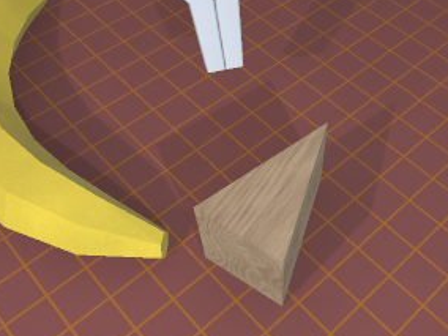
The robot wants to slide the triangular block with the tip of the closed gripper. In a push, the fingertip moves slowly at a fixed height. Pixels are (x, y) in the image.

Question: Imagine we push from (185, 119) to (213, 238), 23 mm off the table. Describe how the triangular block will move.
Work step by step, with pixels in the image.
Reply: In the image, it goes mostly down.
The center of mass is at (270, 220). Projected to the push's height, it's at (270, 212).
The push's line passes left of the center of mass.
Pushing down, left of the center of mass, turns it counterclockwise.
Answer: It slides, and turns counterclockwise by about 30° (seen from above).
